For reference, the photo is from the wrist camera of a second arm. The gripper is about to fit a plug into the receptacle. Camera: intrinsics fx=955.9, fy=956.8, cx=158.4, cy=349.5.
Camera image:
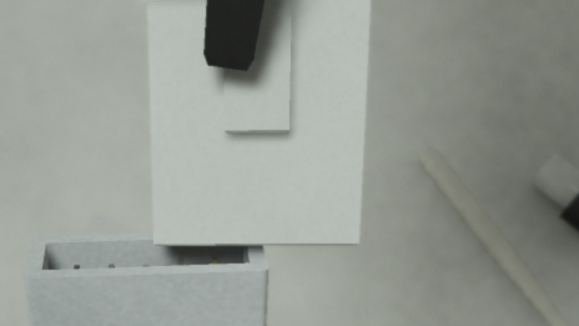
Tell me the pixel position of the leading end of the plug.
(255, 239)
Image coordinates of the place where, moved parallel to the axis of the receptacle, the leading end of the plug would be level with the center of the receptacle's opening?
(255, 247)
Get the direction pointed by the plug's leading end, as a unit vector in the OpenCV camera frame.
[0.02, 0.94, 0.34]
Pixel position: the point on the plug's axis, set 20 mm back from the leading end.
(257, 67)
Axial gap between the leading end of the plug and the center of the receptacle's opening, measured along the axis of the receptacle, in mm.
1.0 mm
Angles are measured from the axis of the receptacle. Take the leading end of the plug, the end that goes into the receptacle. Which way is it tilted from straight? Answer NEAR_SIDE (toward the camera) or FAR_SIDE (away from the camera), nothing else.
NEAR_SIDE
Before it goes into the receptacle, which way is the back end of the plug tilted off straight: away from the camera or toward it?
The back end is tilted 12° away from the camera.
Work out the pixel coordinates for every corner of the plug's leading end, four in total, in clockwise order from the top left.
(159, 233), (353, 233), (359, 246), (153, 246)
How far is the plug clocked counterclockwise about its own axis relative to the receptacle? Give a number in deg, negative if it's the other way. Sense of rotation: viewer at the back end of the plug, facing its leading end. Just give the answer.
-7
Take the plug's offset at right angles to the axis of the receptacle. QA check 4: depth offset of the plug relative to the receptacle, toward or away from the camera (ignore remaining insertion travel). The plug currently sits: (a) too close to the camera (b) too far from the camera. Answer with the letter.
b
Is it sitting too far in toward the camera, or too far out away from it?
Too far out away from it
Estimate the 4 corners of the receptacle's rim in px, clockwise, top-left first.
(46, 243), (243, 236), (250, 263), (41, 270)
